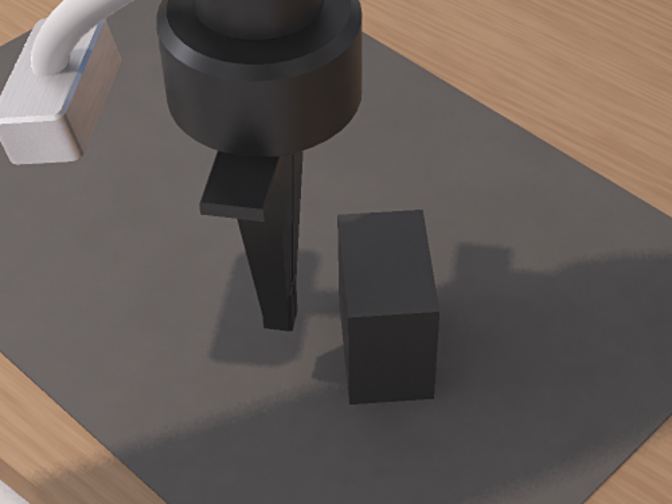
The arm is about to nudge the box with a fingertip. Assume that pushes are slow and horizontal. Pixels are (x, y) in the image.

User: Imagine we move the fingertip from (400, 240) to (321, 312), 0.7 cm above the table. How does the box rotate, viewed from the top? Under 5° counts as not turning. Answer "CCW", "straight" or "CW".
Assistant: CCW
